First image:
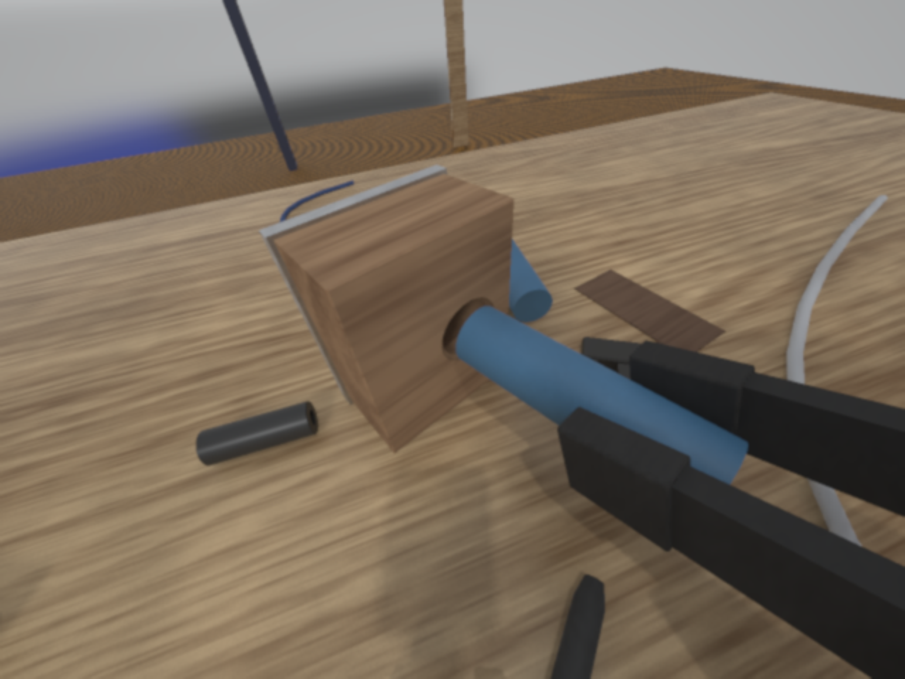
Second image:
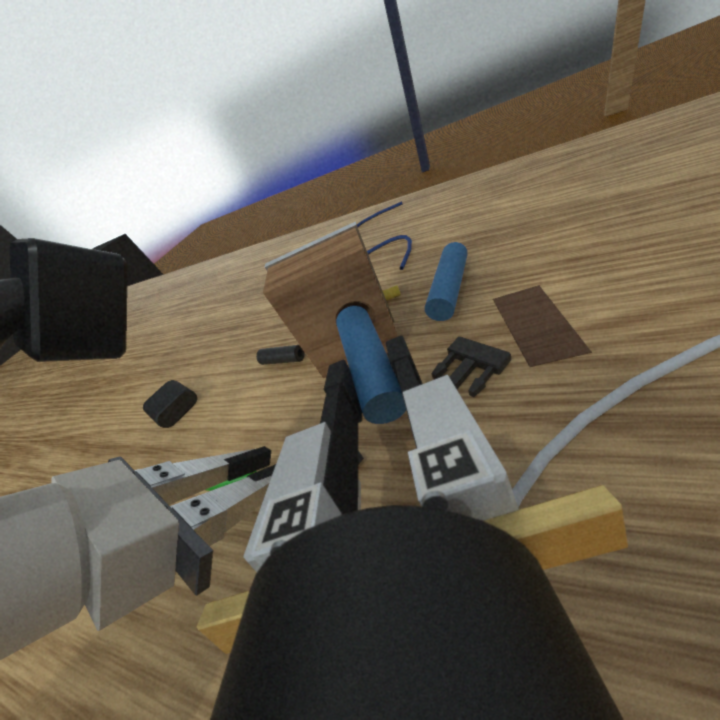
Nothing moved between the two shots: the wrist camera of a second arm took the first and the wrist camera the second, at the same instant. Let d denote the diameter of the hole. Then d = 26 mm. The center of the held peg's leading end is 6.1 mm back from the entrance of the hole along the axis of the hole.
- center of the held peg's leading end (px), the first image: [476, 333]
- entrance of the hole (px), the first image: [469, 330]
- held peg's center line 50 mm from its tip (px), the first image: [595, 404]
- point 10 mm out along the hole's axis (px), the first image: [486, 342]
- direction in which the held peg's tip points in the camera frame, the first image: [-0.71, -0.46, 0.53]
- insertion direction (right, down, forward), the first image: [-0.65, -0.50, 0.57]
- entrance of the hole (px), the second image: [355, 318]
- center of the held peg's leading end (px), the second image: [352, 320]
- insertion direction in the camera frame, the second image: [-0.14, -0.65, 0.75]
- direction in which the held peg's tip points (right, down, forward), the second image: [-0.21, -0.62, 0.75]
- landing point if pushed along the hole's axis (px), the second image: [351, 316]
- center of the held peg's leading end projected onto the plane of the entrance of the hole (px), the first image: [466, 326]
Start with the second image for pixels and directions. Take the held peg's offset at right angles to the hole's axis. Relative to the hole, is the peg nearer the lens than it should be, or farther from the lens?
Nearer
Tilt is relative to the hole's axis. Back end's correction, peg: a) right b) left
b
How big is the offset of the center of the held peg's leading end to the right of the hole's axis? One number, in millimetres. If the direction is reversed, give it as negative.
-2.2
